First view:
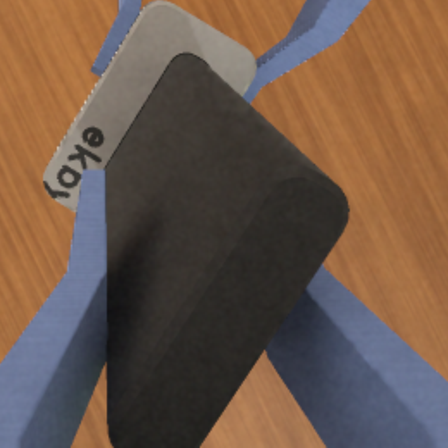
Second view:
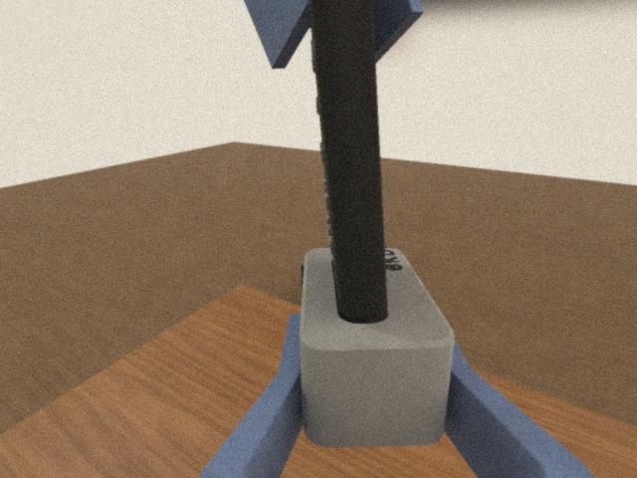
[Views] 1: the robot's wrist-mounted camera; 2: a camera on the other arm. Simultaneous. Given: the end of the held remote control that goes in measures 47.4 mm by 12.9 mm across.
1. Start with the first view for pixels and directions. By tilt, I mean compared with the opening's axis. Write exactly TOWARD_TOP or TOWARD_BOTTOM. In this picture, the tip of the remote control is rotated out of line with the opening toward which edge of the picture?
TOWARD_TOP

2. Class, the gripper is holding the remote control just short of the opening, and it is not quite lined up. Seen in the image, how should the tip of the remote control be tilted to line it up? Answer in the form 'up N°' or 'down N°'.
down 2.7°

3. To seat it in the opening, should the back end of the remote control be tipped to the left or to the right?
left

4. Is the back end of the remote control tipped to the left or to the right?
right

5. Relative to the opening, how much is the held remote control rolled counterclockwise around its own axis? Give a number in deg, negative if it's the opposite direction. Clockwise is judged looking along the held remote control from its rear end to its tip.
0.0

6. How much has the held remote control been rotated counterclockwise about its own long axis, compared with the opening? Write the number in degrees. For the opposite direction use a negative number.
0.0

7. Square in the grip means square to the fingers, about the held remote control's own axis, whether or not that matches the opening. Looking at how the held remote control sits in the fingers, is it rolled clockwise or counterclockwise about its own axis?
clockwise
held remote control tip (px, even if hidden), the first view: (156, 126)
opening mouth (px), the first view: (156, 126)
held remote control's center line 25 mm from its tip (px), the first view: (164, 151)
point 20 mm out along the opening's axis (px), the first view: (158, 142)
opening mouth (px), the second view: (355, 283)
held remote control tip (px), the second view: (356, 281)
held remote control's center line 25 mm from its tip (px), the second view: (350, 204)
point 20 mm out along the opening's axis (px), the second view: (356, 222)
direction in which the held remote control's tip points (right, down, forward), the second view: [0.10, 0.95, 0.31]
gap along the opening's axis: 0.6 mm
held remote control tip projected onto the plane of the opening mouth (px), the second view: (356, 283)
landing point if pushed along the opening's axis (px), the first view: (156, 126)
